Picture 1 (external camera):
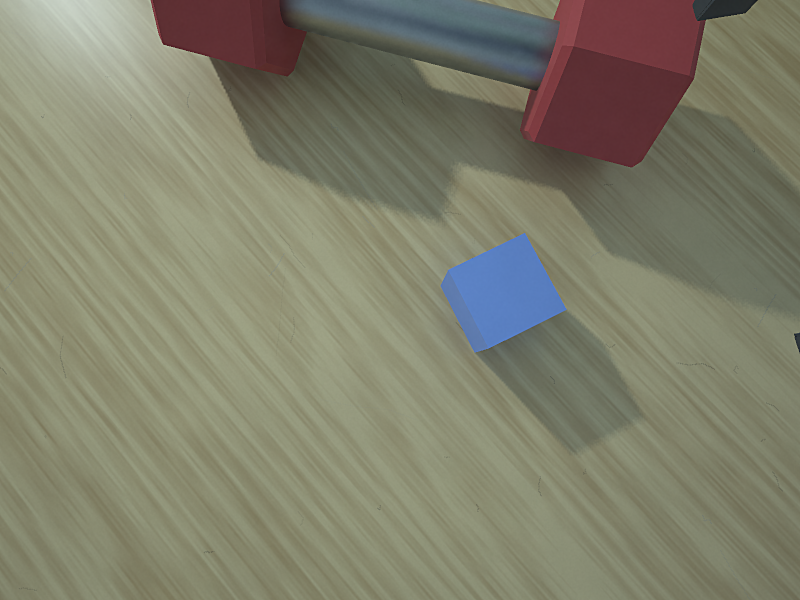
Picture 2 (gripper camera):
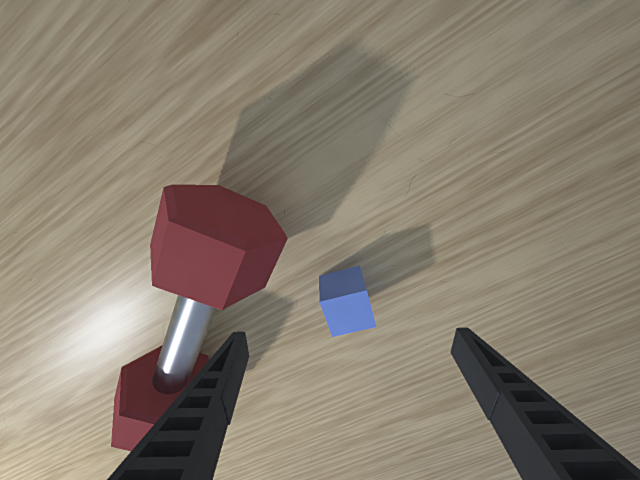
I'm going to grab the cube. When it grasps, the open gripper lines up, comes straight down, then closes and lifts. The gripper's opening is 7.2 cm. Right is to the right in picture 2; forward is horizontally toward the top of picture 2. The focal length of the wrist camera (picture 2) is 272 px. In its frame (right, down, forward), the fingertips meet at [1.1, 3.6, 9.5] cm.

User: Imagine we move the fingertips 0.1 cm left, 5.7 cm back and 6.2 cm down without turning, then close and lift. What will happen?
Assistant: The fingers miss it, and close on air.

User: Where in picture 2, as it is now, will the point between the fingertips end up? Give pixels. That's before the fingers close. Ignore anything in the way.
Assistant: [333, 336]

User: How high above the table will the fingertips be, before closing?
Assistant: 3.5 cm

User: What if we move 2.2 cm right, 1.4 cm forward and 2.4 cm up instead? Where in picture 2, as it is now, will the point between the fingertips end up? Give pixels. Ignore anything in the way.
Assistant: [449, 373]

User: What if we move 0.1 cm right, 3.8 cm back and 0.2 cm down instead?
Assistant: [348, 405]

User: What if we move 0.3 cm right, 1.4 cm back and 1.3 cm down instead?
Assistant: [353, 343]

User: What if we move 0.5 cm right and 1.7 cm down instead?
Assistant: [358, 311]

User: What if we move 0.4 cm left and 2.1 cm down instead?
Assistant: [335, 304]

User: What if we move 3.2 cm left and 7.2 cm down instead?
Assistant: [282, 249]

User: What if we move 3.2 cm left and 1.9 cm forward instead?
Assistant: [253, 298]

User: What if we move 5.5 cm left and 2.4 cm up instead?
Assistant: [153, 411]
